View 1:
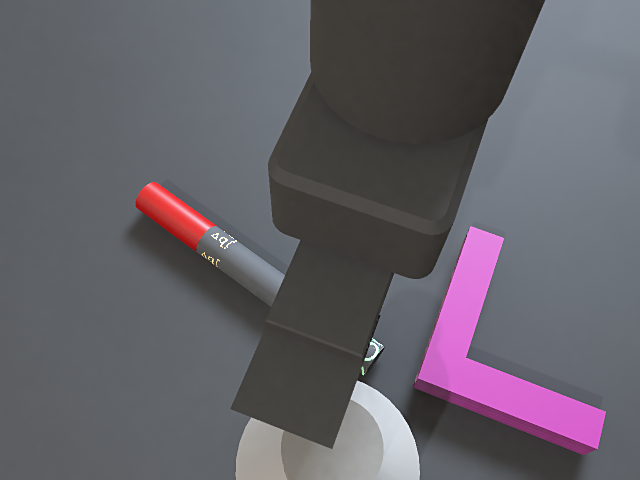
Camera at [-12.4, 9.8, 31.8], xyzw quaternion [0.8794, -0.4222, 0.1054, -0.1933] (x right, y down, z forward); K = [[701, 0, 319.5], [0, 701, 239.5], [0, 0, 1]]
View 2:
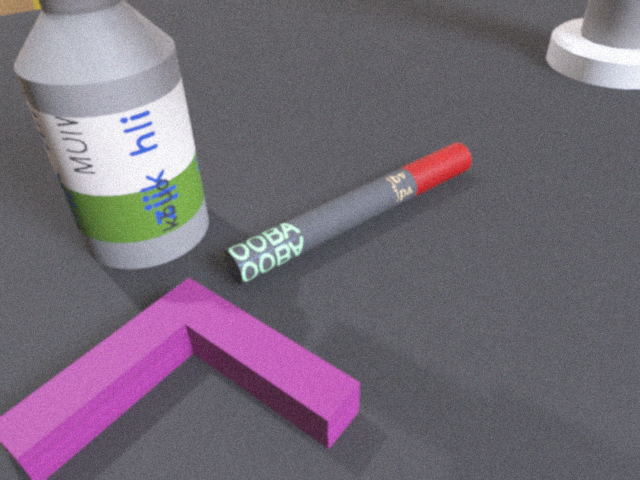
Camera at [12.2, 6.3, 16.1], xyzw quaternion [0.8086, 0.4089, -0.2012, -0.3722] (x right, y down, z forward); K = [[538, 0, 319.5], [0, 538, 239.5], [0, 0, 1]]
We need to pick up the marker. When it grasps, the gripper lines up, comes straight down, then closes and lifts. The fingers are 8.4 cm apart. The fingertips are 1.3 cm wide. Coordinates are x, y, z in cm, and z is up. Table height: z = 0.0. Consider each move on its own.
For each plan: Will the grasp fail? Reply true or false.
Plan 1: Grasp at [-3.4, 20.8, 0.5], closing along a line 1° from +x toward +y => false
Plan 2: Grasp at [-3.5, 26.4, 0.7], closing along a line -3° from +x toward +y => false
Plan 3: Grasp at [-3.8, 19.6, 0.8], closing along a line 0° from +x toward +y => false
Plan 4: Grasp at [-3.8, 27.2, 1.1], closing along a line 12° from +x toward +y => true
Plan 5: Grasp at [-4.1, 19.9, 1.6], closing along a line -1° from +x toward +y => true
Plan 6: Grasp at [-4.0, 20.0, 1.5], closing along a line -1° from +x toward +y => true
